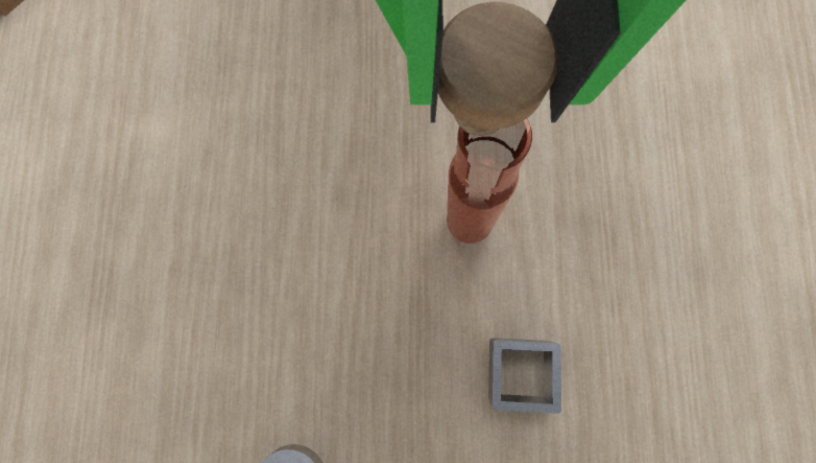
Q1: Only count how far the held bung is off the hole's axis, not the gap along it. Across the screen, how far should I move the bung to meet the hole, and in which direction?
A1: 5.4 mm to the right
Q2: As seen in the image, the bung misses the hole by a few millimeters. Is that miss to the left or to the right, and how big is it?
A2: To the left, 5.4 mm
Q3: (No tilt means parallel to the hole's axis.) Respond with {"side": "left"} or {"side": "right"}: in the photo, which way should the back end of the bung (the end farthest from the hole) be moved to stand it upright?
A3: {"side": "left"}
